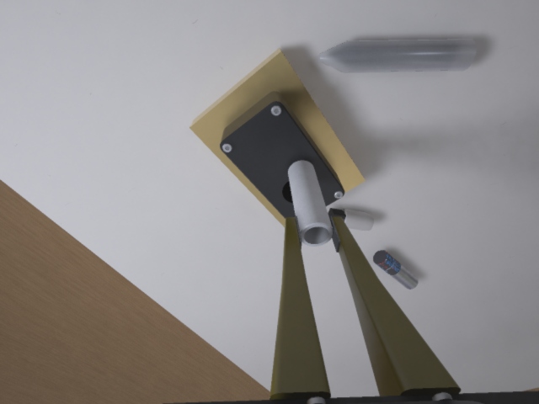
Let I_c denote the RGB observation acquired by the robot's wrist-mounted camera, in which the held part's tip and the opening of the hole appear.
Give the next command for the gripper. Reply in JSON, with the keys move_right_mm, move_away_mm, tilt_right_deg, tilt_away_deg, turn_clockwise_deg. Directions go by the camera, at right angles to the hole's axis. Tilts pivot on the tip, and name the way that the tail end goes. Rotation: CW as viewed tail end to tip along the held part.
{"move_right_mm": -6.2, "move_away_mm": 18.1, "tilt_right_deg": 1, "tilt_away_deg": -5, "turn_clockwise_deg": 0}
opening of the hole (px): (297, 191)
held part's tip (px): (301, 171)
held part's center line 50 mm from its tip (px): (312, 218)
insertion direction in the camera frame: [-0.04, -0.57, 0.82]
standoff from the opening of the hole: 4 mm
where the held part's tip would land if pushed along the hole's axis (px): (300, 169)
